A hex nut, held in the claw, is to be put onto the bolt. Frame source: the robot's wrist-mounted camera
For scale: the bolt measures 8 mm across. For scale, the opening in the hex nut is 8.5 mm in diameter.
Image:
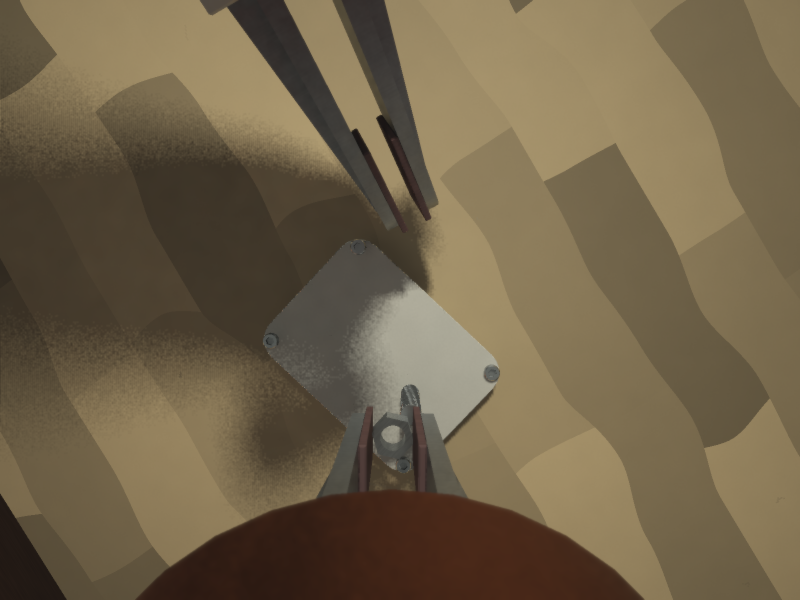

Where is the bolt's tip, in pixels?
(410, 415)
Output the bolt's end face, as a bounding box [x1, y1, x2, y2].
[400, 404, 421, 426]
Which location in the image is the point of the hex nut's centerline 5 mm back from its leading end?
(392, 436)
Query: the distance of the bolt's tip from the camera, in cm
14.8 cm
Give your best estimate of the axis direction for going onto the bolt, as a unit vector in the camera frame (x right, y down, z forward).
[0.02, -0.03, 1.00]
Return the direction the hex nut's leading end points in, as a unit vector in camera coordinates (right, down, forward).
[-0.02, 0.02, 1.00]
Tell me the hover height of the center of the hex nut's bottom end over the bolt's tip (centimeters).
0.06 cm
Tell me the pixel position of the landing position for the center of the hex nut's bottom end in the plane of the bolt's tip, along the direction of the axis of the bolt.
(393, 430)
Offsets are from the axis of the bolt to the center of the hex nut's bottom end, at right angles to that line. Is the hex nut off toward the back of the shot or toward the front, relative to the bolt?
Toward the back
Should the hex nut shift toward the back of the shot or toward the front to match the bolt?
Toward the front
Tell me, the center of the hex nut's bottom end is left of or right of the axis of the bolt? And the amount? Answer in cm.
Left, 0.61 cm
